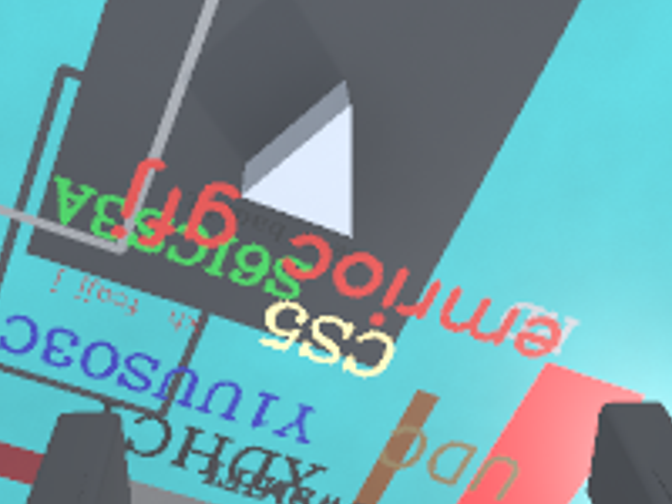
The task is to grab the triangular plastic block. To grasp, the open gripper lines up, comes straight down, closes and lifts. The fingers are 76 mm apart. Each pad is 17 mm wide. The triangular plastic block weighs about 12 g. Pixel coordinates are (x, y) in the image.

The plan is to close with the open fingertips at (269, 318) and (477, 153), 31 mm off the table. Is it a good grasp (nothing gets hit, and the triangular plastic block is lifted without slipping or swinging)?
No
